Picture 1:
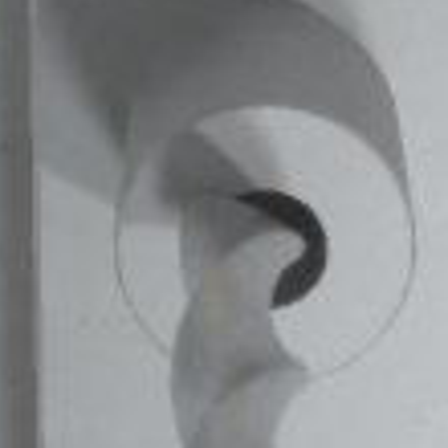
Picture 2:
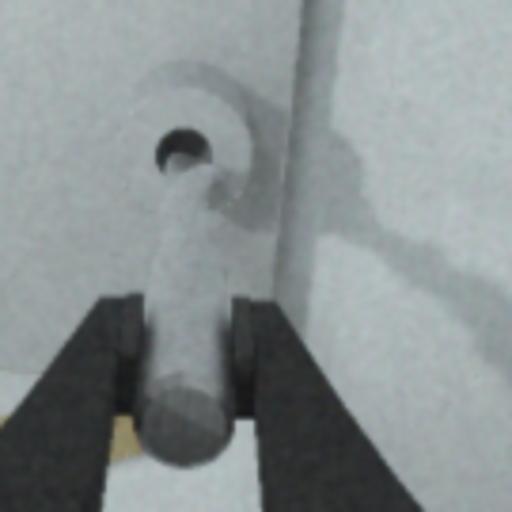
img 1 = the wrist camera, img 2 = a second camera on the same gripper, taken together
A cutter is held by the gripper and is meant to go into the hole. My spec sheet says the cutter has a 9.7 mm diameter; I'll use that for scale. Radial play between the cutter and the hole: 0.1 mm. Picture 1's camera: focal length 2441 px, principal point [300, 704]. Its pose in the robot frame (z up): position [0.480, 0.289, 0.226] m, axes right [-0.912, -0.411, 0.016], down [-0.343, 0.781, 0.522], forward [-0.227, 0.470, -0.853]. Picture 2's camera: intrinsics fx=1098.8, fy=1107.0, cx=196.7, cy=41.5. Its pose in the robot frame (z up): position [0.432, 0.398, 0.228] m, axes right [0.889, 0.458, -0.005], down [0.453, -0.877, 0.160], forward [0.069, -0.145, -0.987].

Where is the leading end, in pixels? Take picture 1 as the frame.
[241, 230]
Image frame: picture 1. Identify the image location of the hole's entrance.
[265, 250]
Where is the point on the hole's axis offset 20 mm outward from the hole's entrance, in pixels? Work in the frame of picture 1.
[266, 352]
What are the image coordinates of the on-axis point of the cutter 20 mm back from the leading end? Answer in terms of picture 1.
[241, 333]
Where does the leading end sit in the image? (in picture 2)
[193, 169]
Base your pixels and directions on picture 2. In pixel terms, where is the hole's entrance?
[183, 155]
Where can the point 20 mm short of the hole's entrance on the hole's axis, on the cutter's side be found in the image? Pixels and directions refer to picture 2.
[181, 189]
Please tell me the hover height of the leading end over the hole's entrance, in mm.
1.1
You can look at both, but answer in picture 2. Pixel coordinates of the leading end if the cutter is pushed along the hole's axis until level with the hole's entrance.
[193, 168]
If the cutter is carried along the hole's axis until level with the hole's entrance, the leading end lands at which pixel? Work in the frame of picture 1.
[241, 225]
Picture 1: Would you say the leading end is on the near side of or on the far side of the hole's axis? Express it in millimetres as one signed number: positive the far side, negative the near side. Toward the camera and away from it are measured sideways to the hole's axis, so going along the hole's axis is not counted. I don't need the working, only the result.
-2.1
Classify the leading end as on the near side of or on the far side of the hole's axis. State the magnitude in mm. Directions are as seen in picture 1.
2.1 mm to the near side
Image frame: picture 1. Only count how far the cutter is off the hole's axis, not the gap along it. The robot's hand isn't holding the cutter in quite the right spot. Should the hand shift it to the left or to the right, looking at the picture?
It should shift it to the right.
